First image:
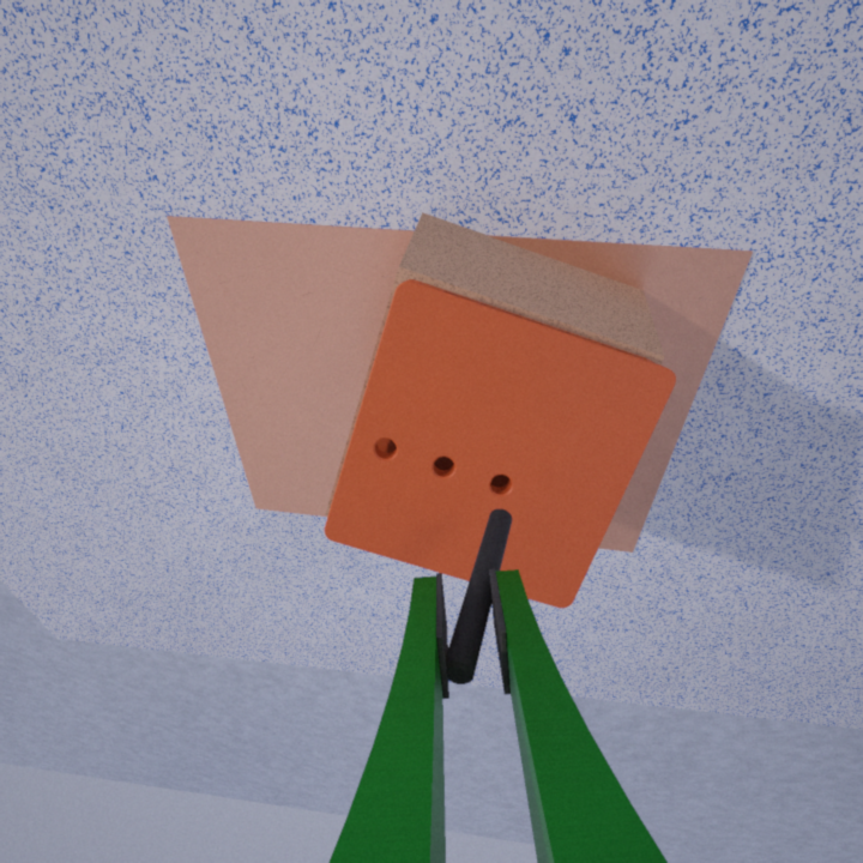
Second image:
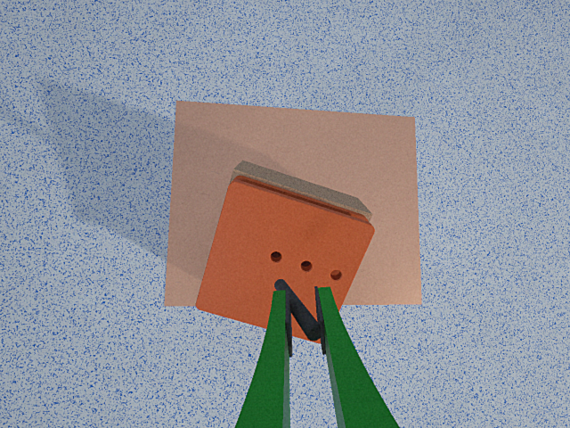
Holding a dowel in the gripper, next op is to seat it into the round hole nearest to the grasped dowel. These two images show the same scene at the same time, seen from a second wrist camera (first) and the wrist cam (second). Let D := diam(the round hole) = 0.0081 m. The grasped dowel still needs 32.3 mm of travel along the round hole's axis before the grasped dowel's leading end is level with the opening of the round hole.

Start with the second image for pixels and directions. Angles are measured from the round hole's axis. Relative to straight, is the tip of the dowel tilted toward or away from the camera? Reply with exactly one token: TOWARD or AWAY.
AWAY

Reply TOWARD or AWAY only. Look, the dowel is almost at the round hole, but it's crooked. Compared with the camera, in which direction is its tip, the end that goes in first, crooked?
AWAY

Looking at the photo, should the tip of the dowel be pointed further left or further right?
It should be pointed further right.

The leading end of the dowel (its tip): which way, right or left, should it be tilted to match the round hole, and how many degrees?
Right, 14°

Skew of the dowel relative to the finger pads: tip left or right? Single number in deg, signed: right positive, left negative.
-16

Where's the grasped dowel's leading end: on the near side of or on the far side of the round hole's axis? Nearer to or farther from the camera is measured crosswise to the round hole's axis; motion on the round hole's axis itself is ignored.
Far side
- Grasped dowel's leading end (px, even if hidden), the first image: (501, 516)
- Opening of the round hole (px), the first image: (501, 485)
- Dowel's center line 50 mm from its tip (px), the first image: (468, 636)
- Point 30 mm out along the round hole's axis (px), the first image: (511, 520)
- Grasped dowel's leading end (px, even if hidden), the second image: (279, 284)
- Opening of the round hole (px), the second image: (275, 257)
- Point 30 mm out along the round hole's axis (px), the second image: (274, 278)
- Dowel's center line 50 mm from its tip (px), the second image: (306, 321)
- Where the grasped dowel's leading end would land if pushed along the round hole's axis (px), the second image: (280, 260)
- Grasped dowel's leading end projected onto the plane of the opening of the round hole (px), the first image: (492, 478)
